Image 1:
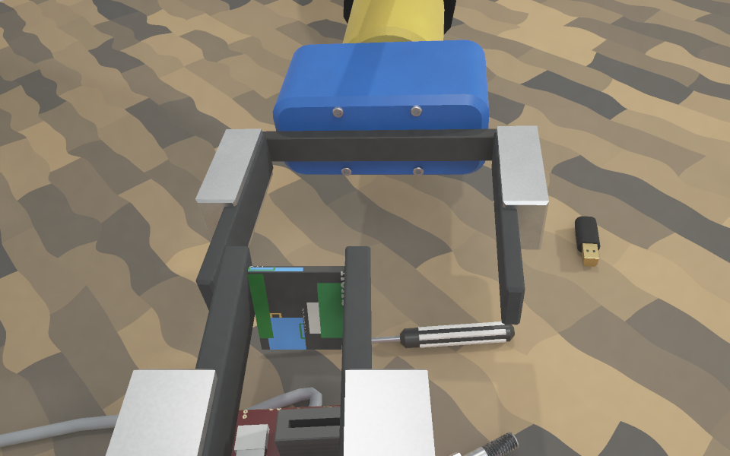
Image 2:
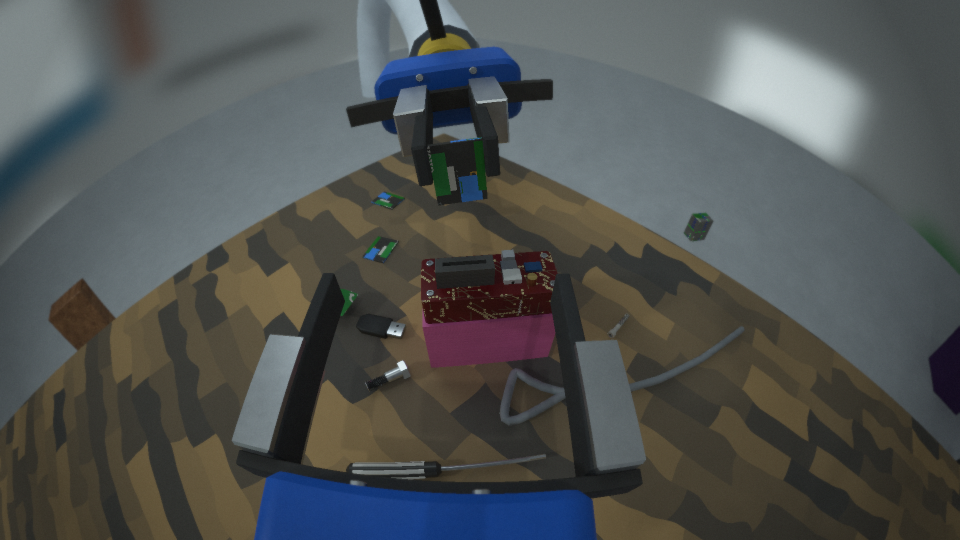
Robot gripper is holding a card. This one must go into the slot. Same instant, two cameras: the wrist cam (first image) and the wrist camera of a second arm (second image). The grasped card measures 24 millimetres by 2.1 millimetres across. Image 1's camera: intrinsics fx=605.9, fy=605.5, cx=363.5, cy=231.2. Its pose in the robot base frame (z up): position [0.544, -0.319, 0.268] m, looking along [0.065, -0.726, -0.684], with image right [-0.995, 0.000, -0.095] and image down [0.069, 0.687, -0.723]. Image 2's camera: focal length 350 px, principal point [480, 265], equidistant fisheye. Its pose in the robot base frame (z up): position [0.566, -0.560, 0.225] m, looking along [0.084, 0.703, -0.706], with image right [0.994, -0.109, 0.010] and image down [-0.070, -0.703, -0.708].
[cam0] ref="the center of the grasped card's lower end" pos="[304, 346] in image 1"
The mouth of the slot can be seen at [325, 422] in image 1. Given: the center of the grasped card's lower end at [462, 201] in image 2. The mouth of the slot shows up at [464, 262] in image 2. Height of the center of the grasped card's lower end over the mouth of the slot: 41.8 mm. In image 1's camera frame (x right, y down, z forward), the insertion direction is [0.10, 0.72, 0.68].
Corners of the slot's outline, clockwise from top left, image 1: [288, 420], [363, 416], [363, 424], [288, 428]
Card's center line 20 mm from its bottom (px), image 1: [299, 300]
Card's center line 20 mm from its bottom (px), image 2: [457, 165]
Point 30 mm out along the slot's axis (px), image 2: [463, 220]
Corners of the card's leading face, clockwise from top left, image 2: [438, 203], [487, 196], [487, 199], [438, 205]
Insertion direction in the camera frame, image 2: [-0.01, 0.71, 0.71]
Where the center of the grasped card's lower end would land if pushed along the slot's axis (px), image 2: [464, 262]
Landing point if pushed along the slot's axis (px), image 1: [325, 422]
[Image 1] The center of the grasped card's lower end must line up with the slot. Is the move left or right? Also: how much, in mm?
0.0 mm
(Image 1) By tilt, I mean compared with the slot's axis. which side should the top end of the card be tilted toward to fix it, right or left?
left
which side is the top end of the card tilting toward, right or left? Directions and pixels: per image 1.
right
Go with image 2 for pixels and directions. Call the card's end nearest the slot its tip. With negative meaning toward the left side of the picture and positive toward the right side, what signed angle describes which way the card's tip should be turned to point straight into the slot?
-5°
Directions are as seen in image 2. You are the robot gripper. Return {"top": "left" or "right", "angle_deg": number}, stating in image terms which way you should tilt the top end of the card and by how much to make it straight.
{"top": "right", "angle_deg": 5}
